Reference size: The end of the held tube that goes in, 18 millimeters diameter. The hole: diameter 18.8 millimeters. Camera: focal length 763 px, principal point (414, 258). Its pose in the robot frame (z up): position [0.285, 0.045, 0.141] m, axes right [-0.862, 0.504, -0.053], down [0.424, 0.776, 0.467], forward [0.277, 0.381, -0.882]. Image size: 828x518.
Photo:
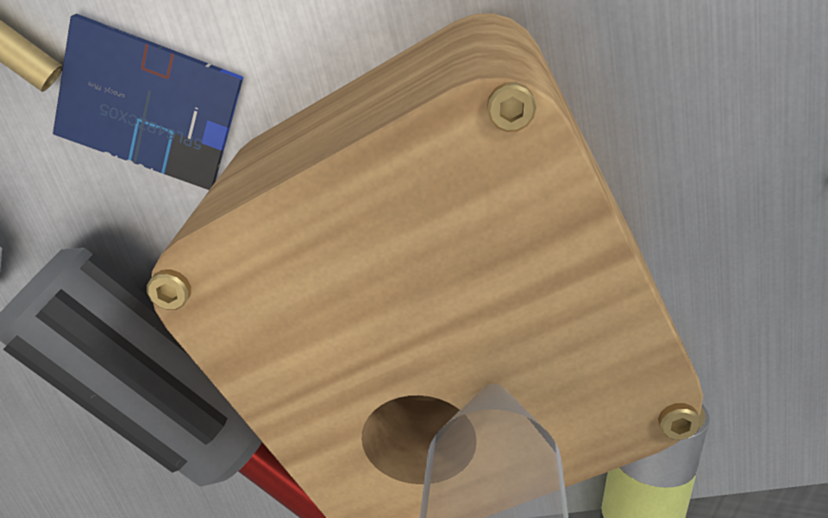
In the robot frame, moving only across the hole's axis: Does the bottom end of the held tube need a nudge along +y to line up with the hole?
yes

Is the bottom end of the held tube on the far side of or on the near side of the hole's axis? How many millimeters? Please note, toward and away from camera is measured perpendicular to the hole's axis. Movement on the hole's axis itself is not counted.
10.8 mm to the near side

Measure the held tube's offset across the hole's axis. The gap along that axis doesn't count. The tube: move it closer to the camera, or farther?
Farther

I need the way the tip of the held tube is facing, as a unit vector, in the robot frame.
[-0.01, 0.08, -1.00]

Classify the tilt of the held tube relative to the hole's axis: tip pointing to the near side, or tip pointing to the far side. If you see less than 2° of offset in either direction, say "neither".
far side

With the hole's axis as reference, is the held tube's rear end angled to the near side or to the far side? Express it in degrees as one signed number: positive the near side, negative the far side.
+4

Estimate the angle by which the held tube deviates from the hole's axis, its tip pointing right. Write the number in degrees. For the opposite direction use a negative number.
+3

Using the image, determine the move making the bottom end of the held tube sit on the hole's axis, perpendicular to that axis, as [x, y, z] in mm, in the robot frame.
[15.6, 3.7, 0.0]
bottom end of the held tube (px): (494, 396)
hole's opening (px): (418, 441)
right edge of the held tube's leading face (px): (508, 396)
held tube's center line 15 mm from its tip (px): (493, 459)
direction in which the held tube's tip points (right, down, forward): [0.10, -0.41, 0.91]
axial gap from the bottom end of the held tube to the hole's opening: 1.8 mm
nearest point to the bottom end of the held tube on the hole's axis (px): (418, 448)
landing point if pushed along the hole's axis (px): (493, 389)
